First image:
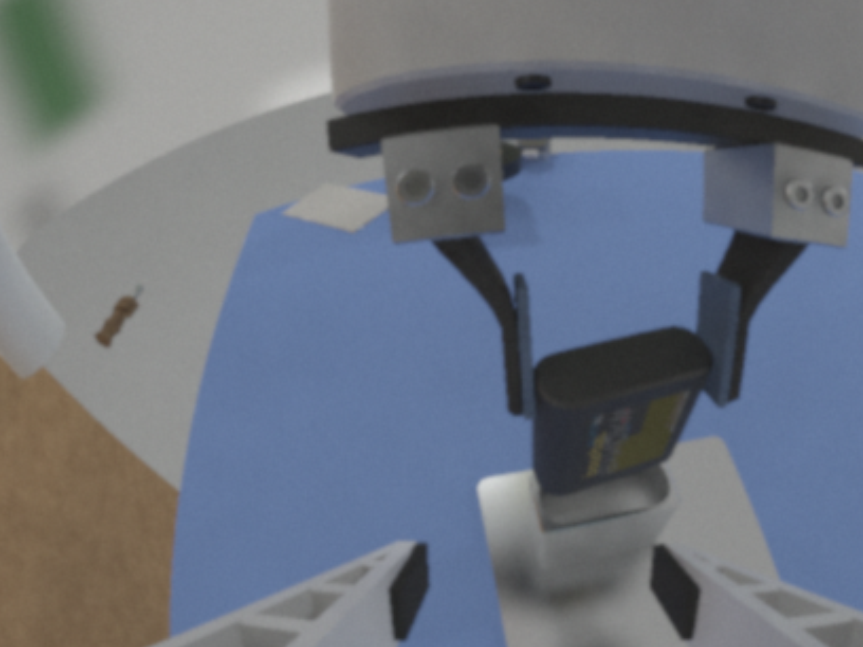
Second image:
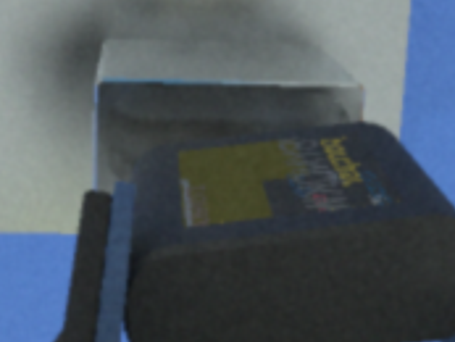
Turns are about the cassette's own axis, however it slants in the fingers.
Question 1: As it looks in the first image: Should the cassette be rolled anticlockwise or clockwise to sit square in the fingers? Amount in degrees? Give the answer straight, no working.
Clockwise, 15 degrees
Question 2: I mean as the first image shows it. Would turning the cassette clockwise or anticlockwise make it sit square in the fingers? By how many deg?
Clockwise, 15 degrees
